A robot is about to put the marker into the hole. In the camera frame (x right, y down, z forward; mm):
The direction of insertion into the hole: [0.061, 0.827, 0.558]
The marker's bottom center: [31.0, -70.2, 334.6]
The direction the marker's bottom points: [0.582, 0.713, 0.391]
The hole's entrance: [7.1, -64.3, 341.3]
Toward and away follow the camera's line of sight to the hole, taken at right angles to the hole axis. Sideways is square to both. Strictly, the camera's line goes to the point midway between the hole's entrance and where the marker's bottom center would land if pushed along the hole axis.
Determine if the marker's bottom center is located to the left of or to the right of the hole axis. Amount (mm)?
24.5 mm right
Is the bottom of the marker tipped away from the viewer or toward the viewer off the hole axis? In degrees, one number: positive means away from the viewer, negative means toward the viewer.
-4
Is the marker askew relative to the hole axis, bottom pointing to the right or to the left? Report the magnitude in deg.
32° right
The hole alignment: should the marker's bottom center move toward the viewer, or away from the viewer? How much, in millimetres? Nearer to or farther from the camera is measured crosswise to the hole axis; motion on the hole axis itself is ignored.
1.4 mm away
